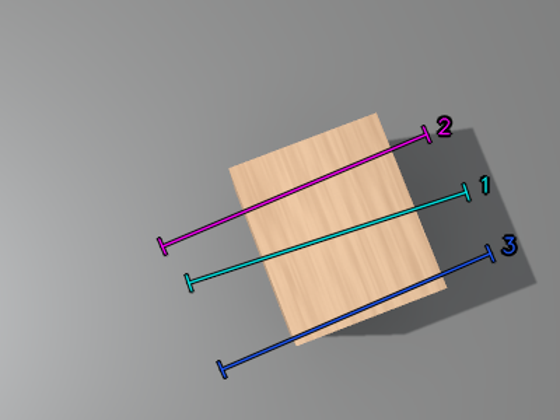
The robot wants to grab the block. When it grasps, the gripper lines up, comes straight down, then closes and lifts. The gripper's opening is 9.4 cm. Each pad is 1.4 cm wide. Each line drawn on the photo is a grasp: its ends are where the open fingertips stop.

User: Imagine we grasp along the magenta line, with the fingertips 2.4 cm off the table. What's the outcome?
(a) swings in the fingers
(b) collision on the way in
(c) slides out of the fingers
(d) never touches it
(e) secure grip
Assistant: e
